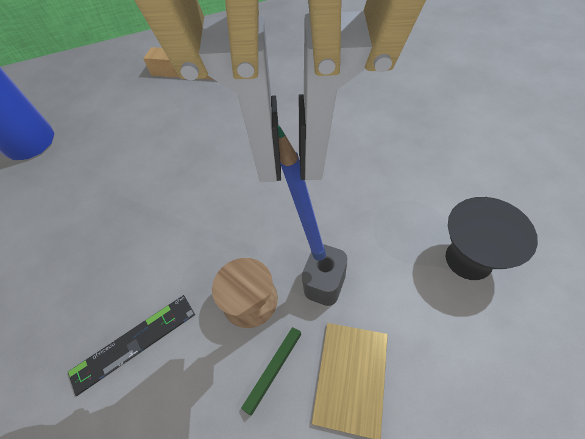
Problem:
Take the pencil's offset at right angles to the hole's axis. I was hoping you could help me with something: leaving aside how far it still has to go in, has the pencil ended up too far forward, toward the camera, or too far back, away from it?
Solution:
forward
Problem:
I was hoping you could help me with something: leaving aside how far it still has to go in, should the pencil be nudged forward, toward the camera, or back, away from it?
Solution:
back
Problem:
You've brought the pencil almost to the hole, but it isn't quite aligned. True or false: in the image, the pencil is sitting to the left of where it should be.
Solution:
True
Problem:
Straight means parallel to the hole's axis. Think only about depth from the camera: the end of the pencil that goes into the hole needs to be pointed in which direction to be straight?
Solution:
Toward the camera
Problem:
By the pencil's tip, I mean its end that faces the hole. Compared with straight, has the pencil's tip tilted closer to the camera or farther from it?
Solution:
Farther from the camera.
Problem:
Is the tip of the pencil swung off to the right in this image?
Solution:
Yes.
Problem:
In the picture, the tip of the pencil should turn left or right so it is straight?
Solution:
left
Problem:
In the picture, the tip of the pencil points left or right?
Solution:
right
